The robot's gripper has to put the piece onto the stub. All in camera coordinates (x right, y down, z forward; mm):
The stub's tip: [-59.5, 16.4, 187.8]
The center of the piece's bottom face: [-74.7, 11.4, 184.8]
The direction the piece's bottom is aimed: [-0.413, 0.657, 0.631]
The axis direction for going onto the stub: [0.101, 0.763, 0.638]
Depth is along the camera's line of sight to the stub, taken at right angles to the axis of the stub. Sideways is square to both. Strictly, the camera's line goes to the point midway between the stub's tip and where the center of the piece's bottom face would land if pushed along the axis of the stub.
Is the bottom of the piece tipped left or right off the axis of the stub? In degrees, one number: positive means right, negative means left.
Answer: -24

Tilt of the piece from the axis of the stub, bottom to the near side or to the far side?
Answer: far side

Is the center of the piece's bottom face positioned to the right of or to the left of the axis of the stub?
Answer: left

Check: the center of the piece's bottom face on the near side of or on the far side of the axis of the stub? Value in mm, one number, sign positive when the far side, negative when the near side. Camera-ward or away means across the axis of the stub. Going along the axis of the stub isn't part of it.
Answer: 8.3
